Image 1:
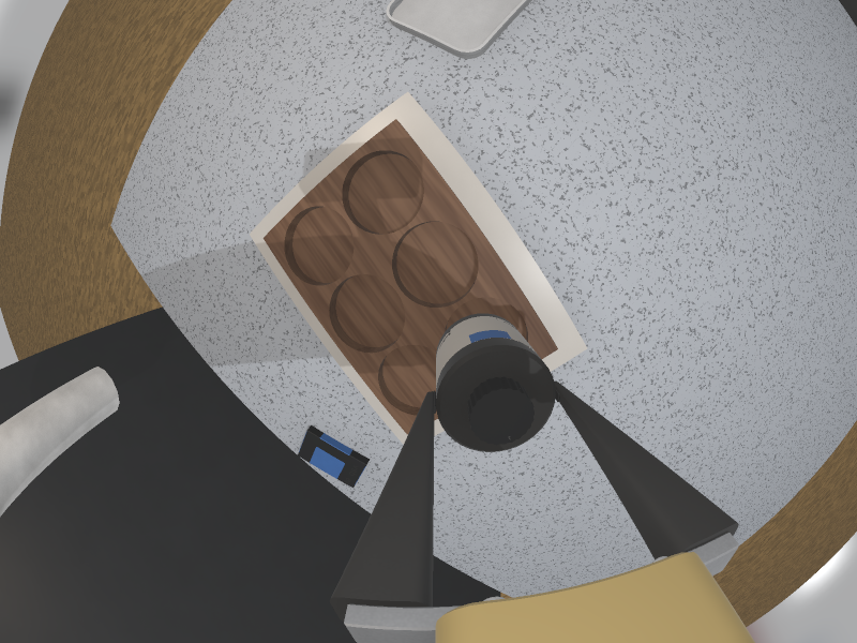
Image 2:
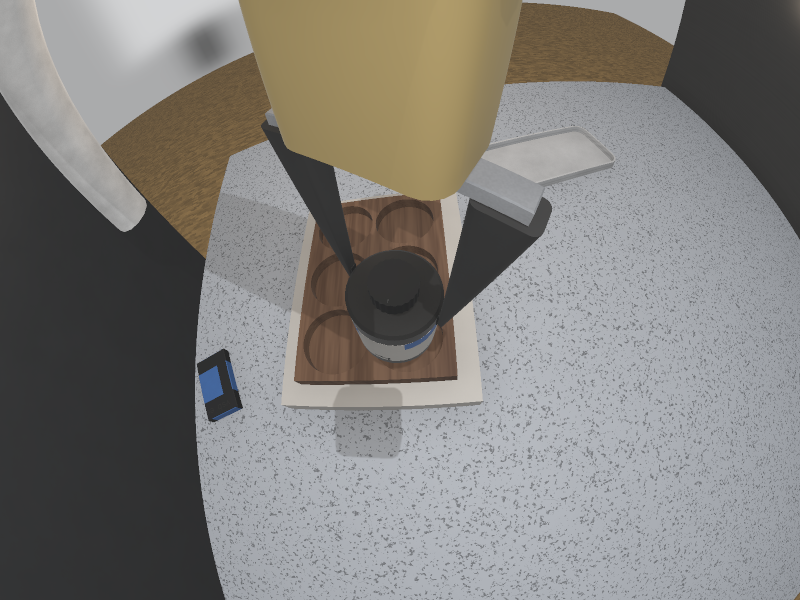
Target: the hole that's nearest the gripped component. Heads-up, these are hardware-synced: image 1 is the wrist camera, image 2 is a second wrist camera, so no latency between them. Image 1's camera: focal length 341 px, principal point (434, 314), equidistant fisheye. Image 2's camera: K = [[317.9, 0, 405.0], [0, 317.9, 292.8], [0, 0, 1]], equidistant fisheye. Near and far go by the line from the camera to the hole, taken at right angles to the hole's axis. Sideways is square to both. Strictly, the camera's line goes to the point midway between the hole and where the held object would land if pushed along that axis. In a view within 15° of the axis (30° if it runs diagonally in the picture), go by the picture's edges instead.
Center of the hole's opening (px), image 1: (486, 338)
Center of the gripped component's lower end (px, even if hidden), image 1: (480, 356)
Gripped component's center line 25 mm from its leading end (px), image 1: (486, 371)
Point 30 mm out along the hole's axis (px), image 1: (485, 354)
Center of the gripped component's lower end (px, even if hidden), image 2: (397, 326)
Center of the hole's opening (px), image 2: (407, 337)
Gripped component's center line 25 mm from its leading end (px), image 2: (396, 315)
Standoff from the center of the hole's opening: 26.3 mm
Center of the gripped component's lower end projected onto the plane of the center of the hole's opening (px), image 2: (401, 338)
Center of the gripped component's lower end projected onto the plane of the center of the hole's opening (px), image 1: (481, 342)
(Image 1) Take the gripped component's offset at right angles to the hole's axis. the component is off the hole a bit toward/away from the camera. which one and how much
away, 3.0 mm
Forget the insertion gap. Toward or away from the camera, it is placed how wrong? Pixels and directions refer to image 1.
Too far away from the camera
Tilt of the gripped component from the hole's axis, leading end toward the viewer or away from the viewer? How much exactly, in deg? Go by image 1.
Away, 1°
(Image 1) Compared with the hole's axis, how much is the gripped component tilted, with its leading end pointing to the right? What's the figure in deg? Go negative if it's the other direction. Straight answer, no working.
-8
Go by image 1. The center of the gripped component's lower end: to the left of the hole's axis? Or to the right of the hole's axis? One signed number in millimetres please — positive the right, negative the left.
-3.1
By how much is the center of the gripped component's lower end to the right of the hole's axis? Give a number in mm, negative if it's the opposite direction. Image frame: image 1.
-3.1
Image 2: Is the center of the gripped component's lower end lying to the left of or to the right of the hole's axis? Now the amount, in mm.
Left, 4.3 mm
